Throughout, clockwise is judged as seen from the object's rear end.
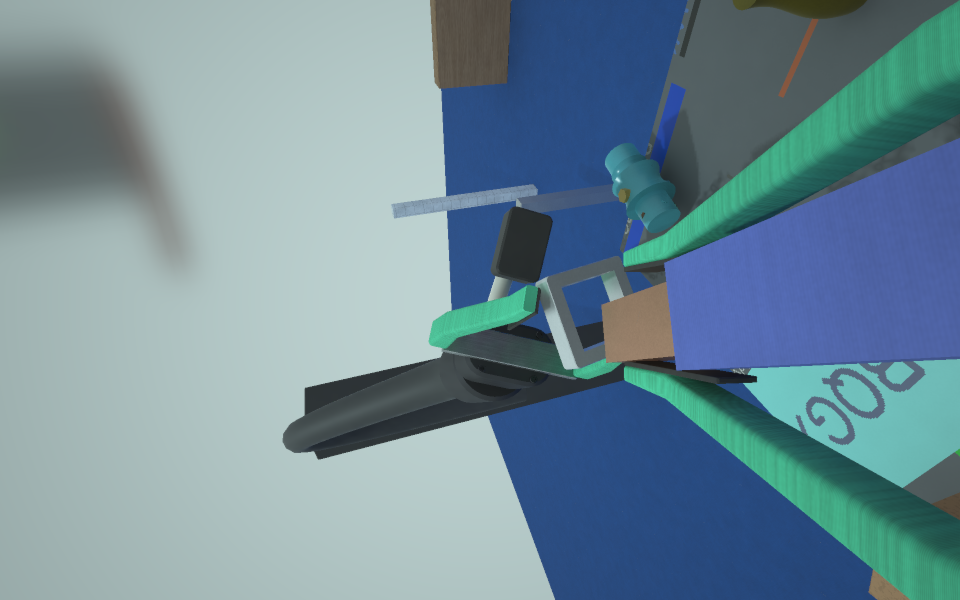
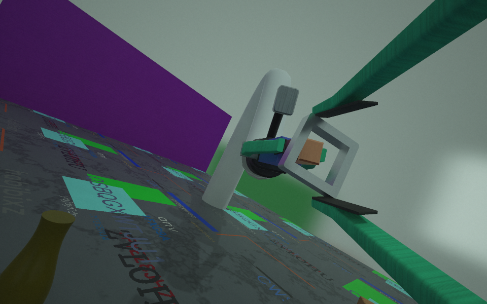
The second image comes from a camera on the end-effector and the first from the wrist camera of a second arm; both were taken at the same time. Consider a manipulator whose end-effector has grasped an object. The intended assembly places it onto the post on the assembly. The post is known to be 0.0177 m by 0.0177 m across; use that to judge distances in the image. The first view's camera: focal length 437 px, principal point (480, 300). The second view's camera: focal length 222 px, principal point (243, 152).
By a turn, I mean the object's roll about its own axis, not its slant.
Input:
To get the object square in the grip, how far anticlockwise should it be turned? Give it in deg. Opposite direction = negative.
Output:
31

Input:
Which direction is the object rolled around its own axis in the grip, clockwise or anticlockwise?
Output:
clockwise
